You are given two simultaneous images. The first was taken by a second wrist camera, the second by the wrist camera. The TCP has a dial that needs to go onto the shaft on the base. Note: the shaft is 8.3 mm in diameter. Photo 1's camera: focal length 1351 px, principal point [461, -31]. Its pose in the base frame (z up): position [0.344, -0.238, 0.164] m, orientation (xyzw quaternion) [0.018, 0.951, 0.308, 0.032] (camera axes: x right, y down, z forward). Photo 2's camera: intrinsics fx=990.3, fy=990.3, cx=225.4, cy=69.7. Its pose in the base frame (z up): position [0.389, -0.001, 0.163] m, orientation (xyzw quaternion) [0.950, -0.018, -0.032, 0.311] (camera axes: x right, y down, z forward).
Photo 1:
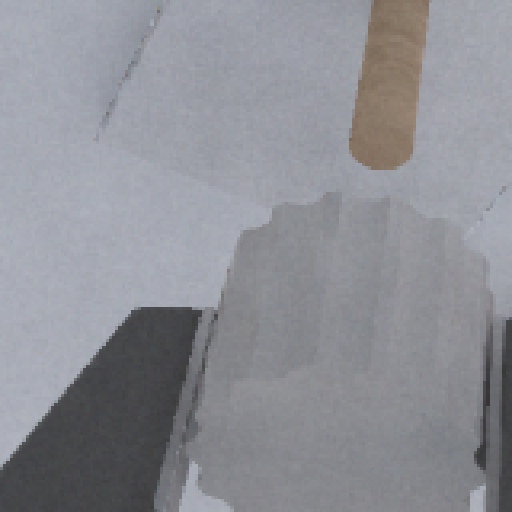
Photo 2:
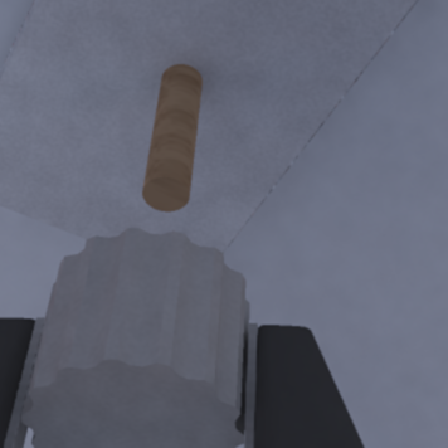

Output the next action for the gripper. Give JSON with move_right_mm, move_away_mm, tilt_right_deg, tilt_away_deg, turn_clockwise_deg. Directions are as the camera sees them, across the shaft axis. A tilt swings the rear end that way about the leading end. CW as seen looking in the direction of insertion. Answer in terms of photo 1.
{"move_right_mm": 0.0, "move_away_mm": -0.1, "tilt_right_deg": 0, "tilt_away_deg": 0, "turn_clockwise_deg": 0}
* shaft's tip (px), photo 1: [380, 146]
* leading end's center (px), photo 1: [360, 286]
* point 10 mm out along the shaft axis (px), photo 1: [372, 204]
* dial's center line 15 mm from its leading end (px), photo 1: [345, 397]
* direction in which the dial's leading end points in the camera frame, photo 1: [0.05, -0.58, 0.81]
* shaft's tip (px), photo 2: [165, 194]
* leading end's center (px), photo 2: [151, 297]
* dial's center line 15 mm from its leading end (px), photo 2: [140, 379]
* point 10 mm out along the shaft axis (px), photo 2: [160, 236]
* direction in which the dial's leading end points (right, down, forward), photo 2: [0.05, -0.60, 0.80]
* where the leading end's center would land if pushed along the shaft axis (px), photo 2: [166, 194]
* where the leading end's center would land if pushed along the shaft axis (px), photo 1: [380, 147]
